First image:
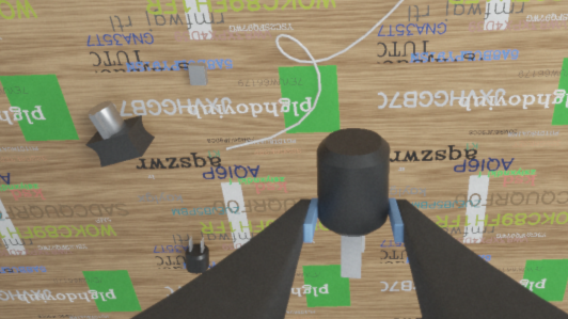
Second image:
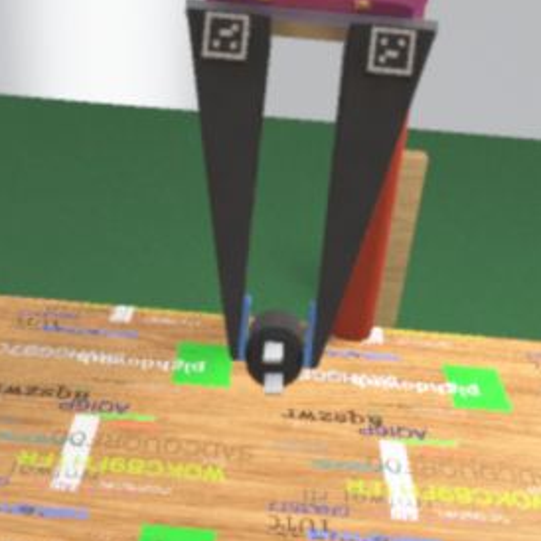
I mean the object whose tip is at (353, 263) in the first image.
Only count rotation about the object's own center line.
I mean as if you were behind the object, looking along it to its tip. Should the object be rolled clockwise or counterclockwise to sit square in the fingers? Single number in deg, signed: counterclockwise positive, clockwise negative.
6.1

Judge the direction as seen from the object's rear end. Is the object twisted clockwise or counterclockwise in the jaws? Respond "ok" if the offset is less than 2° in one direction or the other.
clockwise

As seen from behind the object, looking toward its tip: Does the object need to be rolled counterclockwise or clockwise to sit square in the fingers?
counterclockwise

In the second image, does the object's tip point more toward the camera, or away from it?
toward
